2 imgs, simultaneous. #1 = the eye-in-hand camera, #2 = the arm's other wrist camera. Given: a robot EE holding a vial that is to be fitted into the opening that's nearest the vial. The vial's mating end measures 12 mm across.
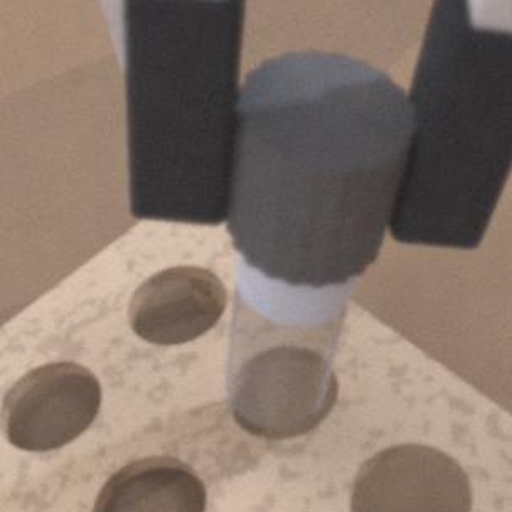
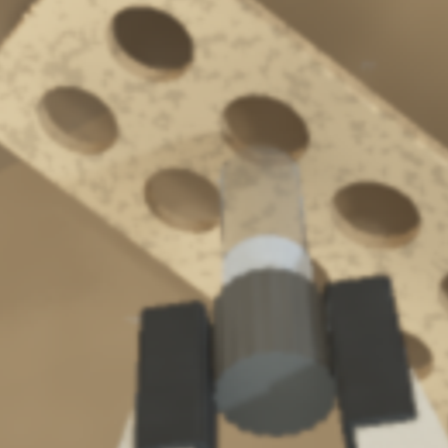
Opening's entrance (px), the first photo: [282, 391]
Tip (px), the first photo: [274, 389]
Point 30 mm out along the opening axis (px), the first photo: [229, 225]
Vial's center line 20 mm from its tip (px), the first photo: [295, 279]
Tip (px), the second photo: [259, 174]
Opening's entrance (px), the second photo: [263, 131]
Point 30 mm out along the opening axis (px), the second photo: [211, 274]
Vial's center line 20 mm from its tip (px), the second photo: [266, 268]
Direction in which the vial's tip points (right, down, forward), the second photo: [0.02, -0.49, 0.87]
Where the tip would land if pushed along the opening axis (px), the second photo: [268, 149]
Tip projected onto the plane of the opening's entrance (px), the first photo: [282, 415]
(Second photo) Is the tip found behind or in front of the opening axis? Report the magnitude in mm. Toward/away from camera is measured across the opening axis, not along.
3.2 mm behind
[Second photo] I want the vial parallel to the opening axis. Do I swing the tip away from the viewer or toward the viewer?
Toward
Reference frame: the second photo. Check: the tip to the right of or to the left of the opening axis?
Right
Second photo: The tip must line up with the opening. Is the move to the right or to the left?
Left
